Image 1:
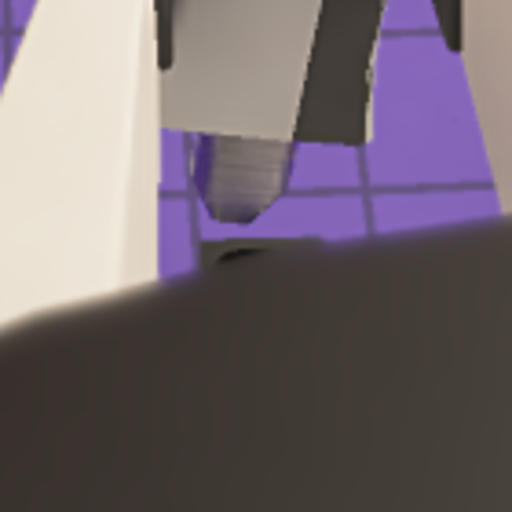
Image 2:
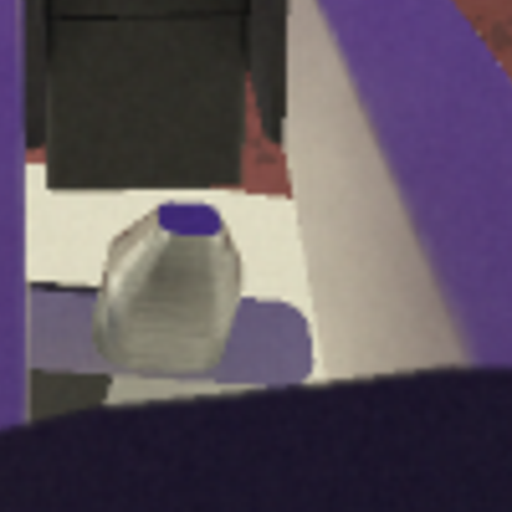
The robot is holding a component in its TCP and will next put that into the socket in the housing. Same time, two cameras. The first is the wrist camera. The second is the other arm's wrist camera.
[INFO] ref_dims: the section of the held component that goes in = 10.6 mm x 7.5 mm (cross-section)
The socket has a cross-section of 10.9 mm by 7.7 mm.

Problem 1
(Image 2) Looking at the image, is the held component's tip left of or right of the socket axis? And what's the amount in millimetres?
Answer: Right, 3.7 mm

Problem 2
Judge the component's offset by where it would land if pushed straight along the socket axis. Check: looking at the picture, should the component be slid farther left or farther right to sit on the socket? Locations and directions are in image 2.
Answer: Farther left

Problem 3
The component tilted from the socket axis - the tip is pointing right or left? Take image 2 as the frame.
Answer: Right

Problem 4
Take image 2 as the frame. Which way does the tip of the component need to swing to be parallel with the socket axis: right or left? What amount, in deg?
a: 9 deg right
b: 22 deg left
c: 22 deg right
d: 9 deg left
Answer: d

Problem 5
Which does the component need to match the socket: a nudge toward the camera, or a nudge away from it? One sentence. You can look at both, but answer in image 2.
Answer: It needs a nudge toward the camera.

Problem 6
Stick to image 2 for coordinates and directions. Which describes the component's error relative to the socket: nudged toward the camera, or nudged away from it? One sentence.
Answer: It's nudged away from the camera.

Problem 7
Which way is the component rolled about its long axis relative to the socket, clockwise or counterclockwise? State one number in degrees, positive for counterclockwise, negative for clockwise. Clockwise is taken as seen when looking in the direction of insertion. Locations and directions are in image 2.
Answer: 0

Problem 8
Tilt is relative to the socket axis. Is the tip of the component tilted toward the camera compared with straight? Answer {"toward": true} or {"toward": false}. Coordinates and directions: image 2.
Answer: {"toward": true}
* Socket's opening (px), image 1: [264, 274]
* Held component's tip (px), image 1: [230, 213]
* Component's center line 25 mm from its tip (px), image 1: [271, 24]
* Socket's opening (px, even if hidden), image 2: [141, 144]
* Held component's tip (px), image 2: [189, 218]
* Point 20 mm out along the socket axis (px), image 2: [138, 345]
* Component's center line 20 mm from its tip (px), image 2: [144, 380]
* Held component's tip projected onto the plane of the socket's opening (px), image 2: [191, 129]
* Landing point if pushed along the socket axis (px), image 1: [229, 263]
